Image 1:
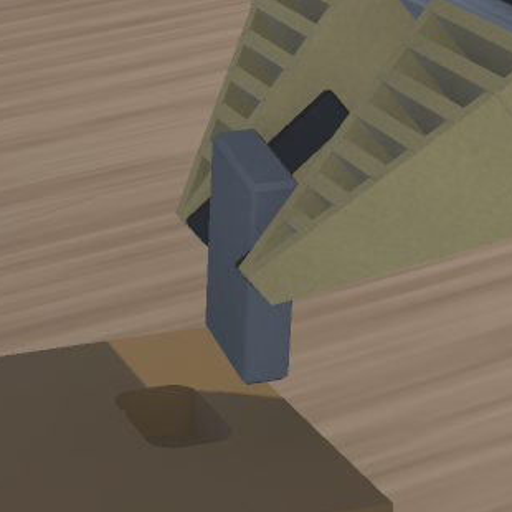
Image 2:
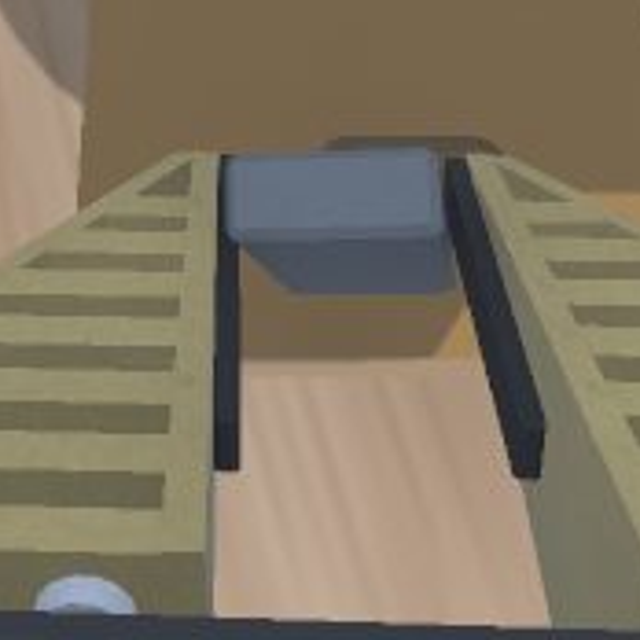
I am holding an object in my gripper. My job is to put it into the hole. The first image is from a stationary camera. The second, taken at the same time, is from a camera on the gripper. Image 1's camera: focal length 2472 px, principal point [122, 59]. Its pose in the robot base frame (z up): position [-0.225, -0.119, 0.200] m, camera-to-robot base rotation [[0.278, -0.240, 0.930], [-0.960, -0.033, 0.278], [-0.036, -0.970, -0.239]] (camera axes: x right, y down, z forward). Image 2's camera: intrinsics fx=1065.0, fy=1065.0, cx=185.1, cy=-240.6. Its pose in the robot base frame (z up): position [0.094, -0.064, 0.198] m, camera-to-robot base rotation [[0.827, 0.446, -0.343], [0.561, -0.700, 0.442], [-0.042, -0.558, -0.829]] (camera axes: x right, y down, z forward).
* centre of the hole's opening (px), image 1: [172, 415]
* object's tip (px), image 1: [245, 353]
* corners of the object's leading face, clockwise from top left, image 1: [210, 327], [244, 322], [282, 379], [247, 384]
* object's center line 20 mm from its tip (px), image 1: [251, 228]
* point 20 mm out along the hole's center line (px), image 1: [168, 283]
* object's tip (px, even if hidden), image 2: [368, 258]
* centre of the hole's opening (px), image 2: [414, 191]
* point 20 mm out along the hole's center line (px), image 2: [440, 148]
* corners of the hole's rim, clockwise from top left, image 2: [311, 136], [505, 136], [523, 250], [318, 250]
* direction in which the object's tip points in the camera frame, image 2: [0.24, 0.55, 0.80]
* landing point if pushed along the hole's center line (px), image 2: [358, 274]
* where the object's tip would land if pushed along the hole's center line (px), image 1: [247, 424]

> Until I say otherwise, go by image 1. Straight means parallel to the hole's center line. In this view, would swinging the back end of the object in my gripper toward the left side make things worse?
No

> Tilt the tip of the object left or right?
Right

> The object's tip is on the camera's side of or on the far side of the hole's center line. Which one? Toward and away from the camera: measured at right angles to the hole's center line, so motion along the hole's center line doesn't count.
camera's side

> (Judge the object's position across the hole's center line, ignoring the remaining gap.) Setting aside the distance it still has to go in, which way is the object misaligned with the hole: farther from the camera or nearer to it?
Nearer

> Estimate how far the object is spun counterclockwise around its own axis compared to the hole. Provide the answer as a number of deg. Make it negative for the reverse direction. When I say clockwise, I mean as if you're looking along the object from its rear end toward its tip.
-1

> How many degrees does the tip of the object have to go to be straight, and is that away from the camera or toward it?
11°, toward the camera

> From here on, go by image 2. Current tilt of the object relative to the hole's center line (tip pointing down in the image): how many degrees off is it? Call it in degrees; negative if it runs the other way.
0

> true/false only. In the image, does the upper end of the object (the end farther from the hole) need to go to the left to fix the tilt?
false

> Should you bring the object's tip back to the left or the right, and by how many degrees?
The left, 11°
